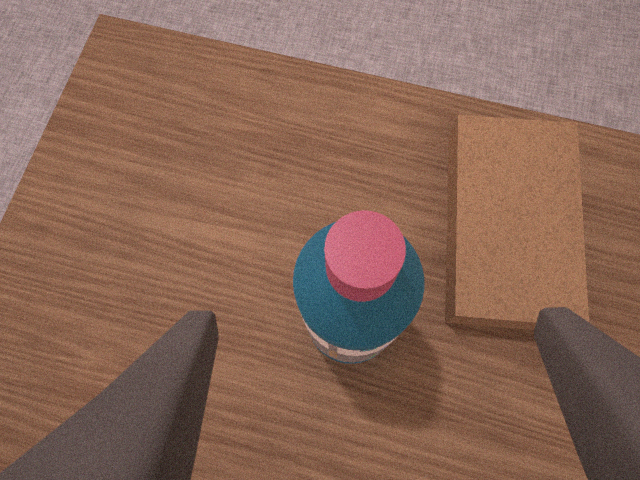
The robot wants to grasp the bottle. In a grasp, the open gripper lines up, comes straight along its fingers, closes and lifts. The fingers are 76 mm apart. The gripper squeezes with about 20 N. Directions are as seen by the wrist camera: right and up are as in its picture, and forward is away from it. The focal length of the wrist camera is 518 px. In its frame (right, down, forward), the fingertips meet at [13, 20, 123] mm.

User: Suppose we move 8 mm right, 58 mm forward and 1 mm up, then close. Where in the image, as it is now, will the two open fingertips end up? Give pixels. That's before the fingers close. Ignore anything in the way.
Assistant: [271, 295] and [488, 293]

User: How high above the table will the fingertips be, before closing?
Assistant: 164 mm

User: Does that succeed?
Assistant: No.
